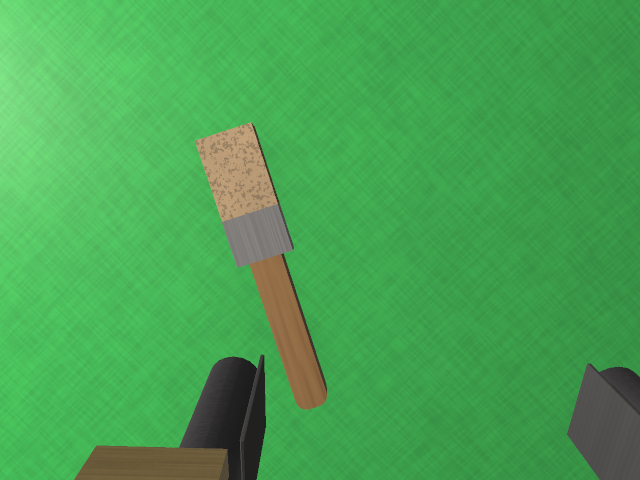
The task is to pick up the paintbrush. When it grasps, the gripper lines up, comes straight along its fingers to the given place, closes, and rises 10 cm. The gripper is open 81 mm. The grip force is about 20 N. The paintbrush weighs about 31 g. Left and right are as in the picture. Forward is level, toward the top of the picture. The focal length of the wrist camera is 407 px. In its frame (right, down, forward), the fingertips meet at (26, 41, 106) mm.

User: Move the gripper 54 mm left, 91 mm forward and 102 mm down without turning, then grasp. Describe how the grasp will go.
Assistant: The fingers miss it, and close on air.

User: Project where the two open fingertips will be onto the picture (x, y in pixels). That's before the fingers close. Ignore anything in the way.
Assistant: (182, 121) and (346, 125)

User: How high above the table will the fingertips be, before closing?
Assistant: 26 mm

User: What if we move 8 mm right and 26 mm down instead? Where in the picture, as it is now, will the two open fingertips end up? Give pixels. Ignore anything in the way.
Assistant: (300, 355) and (550, 362)

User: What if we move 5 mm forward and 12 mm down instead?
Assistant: (270, 356) and (551, 363)

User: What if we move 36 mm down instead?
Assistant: (279, 345) and (510, 351)

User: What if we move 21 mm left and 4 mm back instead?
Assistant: (185, 406) and (495, 414)

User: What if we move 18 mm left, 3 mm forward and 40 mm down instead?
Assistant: (229, 332) and (455, 338)

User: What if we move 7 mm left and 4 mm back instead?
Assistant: (238, 404) and (549, 412)

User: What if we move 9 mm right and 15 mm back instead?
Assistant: (301, 447) and (609, 455)

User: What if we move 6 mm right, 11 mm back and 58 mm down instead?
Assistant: (298, 353) and (498, 358)
